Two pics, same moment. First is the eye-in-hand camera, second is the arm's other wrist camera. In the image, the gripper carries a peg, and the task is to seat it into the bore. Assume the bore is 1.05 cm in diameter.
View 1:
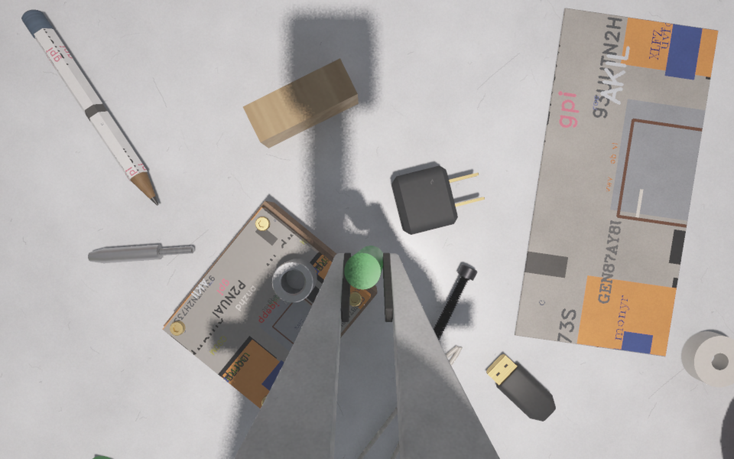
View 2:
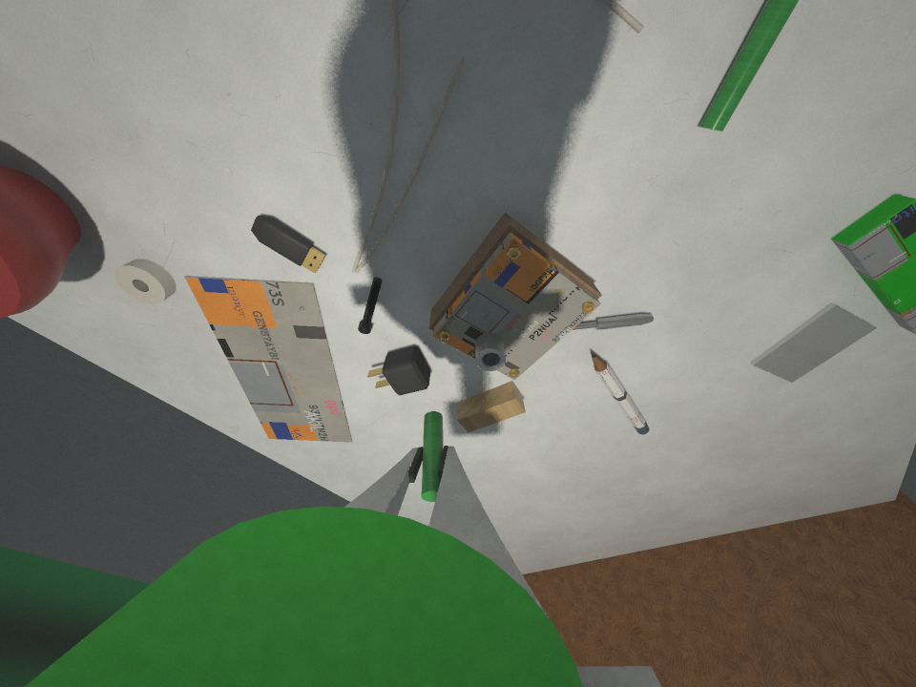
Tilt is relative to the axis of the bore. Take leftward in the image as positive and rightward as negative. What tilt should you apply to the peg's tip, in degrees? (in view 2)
-4°
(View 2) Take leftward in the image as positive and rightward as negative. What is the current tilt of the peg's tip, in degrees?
4°
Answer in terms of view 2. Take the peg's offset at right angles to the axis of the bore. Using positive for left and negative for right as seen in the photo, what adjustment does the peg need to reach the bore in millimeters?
-33.4 mm
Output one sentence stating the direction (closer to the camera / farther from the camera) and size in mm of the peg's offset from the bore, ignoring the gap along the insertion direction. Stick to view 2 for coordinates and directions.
The peg is 15.1 mm farther from the camera.
